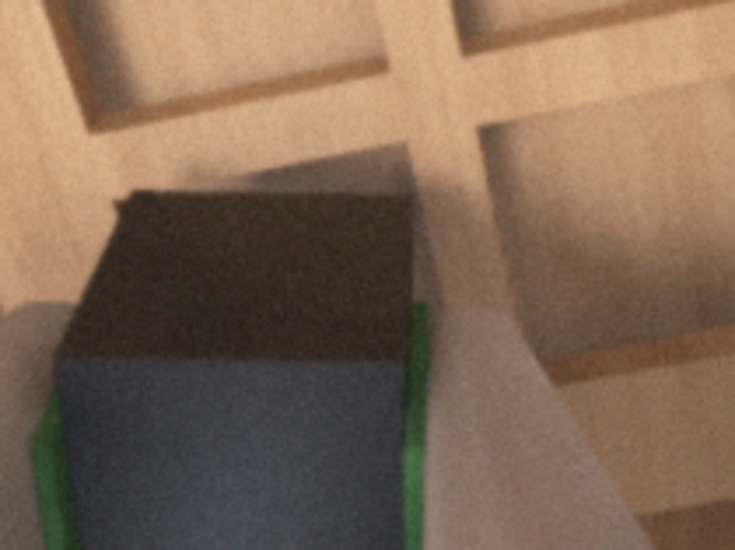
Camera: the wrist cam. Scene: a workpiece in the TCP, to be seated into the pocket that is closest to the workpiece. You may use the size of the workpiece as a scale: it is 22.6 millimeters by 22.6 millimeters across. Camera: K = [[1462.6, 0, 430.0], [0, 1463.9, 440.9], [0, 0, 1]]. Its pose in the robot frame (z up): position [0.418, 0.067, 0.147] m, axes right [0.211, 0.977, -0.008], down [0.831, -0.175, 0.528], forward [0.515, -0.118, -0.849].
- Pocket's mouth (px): [296, 305]
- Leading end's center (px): [278, 317]
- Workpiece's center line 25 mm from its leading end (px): [244, 481]
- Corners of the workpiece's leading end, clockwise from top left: [131, 188], [414, 193], [411, 434], [155, 429]
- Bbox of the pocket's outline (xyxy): [111, 140, 468, 451]
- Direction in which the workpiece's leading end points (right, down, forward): [0.01, -0.53, 0.85]
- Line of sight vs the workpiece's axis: 28 degrees
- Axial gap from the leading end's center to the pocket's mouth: 7.7 mm
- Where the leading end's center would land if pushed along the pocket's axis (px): [287, 277]

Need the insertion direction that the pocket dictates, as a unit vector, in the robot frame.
[0.00, 0.00, -1.00]

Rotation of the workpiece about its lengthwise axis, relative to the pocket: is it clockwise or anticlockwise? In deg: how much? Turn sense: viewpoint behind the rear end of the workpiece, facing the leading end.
Clockwise, 13 degrees

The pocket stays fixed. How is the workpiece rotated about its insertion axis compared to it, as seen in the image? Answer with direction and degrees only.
clockwise 13 degrees

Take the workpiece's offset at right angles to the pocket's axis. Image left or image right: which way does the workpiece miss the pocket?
Image left

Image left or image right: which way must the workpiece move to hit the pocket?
Image right

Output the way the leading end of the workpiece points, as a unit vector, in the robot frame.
[0.00, 0.00, -1.00]

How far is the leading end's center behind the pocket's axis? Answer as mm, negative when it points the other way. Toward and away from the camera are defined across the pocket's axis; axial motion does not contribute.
-2.5

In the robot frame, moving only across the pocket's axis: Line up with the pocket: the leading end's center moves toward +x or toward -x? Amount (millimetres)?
+x, 2.9 mm
